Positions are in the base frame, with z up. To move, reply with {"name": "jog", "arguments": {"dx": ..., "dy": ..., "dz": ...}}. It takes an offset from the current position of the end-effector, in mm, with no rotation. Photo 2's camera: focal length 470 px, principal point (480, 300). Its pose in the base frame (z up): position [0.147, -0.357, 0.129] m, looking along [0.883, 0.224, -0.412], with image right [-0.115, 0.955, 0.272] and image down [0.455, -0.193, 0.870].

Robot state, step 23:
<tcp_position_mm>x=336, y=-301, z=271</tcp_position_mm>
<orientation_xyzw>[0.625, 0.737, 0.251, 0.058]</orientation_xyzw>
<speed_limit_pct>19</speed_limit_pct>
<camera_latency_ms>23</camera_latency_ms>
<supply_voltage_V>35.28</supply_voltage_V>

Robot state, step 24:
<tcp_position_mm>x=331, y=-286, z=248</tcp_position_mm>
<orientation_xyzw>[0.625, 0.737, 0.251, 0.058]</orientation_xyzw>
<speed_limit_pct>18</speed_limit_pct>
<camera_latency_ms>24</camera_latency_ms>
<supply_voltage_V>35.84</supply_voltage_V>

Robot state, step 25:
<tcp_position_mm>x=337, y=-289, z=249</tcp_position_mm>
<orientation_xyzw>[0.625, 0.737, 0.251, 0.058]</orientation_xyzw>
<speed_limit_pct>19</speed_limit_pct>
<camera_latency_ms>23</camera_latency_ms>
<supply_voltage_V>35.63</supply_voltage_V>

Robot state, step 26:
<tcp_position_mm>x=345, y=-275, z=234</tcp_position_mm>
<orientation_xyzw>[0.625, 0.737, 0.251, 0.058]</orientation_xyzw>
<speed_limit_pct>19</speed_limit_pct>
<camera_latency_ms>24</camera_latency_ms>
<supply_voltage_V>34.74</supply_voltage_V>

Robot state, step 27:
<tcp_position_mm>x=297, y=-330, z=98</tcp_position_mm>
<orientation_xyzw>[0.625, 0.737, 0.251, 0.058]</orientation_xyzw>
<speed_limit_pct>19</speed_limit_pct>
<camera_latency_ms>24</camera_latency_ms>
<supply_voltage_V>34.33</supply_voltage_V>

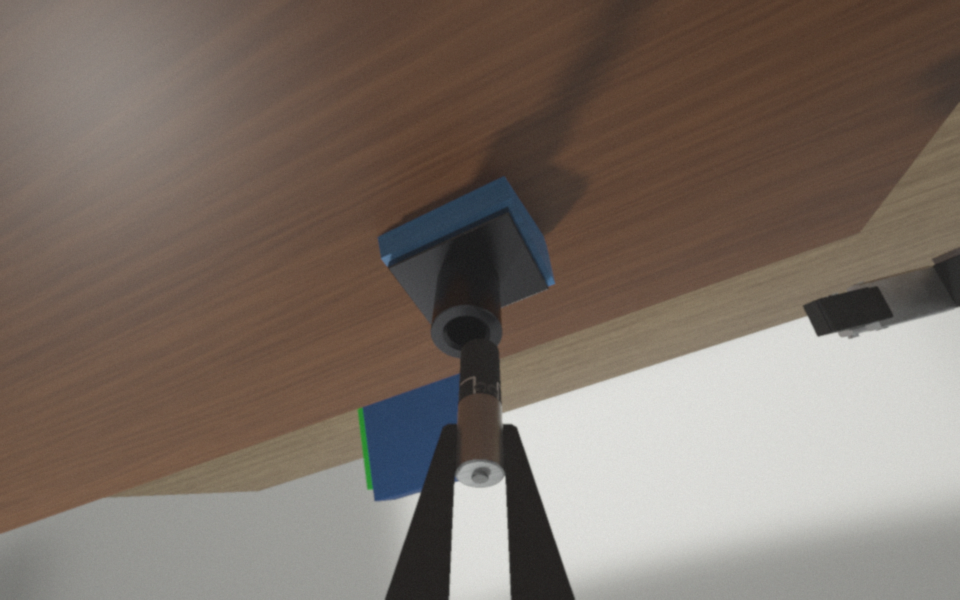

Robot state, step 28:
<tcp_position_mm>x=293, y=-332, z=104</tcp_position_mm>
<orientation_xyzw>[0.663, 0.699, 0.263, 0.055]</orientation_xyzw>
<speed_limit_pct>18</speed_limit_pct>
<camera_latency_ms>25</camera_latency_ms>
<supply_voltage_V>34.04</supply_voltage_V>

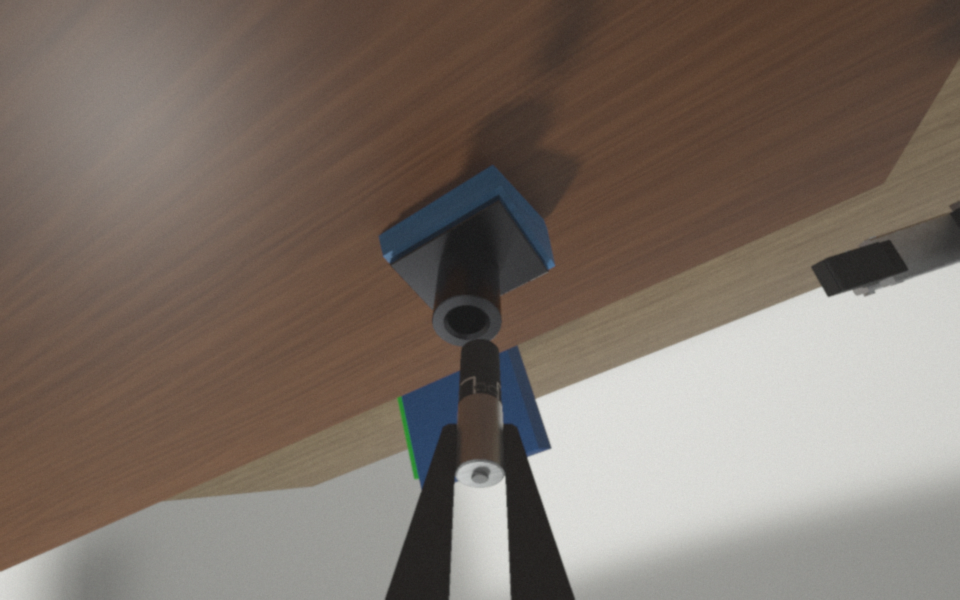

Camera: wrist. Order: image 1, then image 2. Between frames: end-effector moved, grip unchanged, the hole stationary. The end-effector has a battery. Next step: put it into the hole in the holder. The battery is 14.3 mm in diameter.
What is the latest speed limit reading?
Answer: 18%

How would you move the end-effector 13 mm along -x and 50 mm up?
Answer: {"name": "jog", "arguments": {"dx": -13, "dy": 0, "dz": 50}}

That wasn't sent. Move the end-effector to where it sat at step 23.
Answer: {"name": "jog", "arguments": {"dx": 43, "dy": 31, "dz": 167}}
